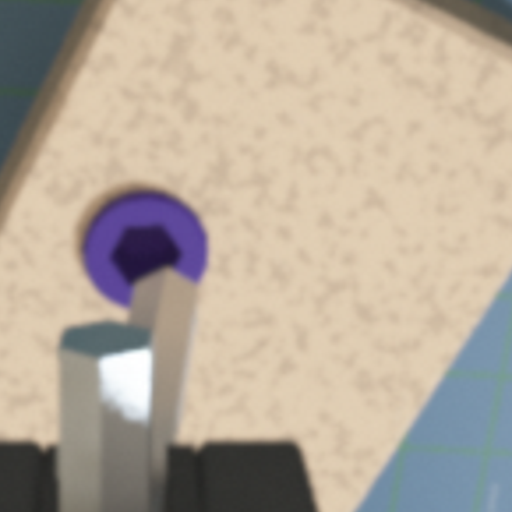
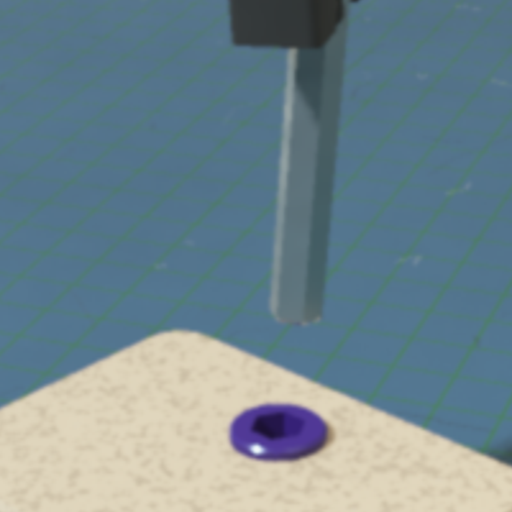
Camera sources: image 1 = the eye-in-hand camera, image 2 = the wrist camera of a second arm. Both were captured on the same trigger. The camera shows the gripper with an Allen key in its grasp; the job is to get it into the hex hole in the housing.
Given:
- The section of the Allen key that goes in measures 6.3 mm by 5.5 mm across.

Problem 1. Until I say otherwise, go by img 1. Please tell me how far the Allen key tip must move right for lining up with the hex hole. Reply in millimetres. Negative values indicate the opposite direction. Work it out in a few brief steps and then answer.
Tip at (167, 299), hex hole at (145, 255)
Gap along the axis ≈ 15.8 mm
Pushed straight in, it lands at (161, 228)
Its miss has a component of 17.6 px right
Scale that way ≈ 10.61 px/mm
Offset = 17.6 / 10.61 = 1.7 mm
Final answer: -1.7
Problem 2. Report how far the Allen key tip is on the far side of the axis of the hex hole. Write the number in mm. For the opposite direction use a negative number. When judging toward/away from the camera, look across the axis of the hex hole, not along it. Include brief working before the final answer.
Img 1: tip at (167, 299), hex hole at (145, 255)
Img 2: tip at (295, 316), hex hole at (278, 425)
Let g be the gap along the axis, d the offset away from img 1's camera, and s the offset to the right in img 1
s ≈ 1.7 mm
In img 1 it looks 3.9 mm out along the axis: 0.4 g + 0.92 d - 0.01 s = 3.9
In img 2 it looks 12.6 mm out along the axis: 0.87 g + 0.11 d - 0.49 s = 12.6
Solving: g = 15.8 mm, d = -2.6 mm
Final answer: -2.6
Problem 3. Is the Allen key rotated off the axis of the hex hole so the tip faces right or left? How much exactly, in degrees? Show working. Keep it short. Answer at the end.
Tip at (167, 299)
30 mm back along its center line: (136, 451)
If it were straight, that would be at (180, 471)
The difference has a component of 42.7 px left
At about 13.52 px/mm, that's 42.7 / 13.52 = 3.2 mm
Its rear end leans asin(3.2 / 30) = 6° that way, so its tip points right
Final answer: Right, 6 degrees
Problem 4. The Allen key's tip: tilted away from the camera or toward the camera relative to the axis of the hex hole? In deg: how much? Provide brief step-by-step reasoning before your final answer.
If it were straight, the Allen key would be seen about 25° from end-on
It's seen about 22° from end-on
Its rear end leans 25 - 22 = 3° toward the camera, so its tip points away from the camera
Final answer: Away, 3 degrees
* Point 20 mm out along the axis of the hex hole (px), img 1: (151, 350)
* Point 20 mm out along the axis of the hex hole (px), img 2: (275, 275)
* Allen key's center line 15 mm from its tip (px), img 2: (305, 190)
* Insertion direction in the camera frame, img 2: [0.01, 0.83, 0.55]
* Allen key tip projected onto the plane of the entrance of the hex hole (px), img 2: (296, 434)
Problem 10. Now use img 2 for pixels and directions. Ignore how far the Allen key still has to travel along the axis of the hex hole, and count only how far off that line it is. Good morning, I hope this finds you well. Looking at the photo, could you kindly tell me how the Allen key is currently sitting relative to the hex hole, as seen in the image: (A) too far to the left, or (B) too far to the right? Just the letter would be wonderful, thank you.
B
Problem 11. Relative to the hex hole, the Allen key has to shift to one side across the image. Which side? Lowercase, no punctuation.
left
